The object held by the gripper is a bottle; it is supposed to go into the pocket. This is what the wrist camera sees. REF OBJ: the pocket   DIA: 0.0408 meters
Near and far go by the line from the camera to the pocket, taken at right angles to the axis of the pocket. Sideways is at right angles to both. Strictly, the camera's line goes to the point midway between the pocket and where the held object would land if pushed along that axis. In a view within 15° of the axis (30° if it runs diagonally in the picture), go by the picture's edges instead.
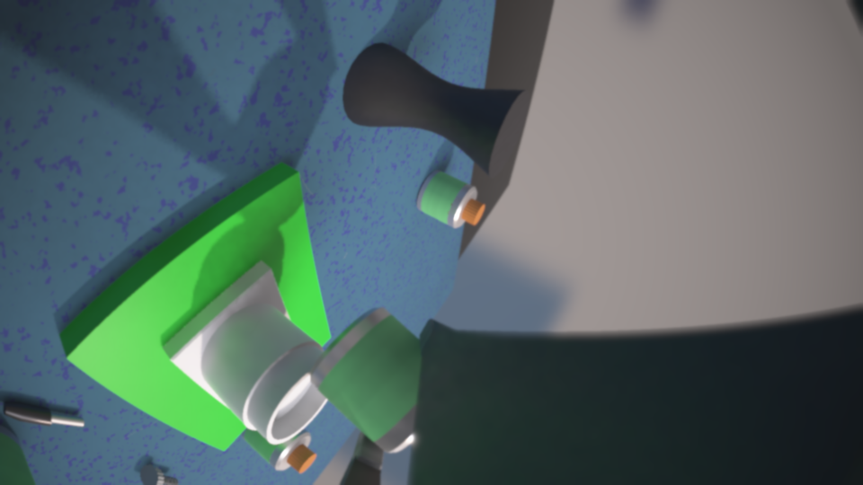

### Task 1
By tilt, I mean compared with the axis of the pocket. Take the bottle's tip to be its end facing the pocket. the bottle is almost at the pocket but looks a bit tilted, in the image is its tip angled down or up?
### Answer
its tip is angled up.

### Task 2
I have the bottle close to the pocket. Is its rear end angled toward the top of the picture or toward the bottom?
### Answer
Bottom

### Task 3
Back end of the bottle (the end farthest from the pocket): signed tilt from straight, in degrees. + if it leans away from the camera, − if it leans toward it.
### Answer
11°

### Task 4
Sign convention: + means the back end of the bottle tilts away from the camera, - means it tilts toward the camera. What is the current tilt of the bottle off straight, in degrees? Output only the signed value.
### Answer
+11

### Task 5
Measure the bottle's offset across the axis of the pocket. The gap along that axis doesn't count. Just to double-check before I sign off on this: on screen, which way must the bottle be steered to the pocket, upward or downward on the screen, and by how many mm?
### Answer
Downward, 29.6 mm
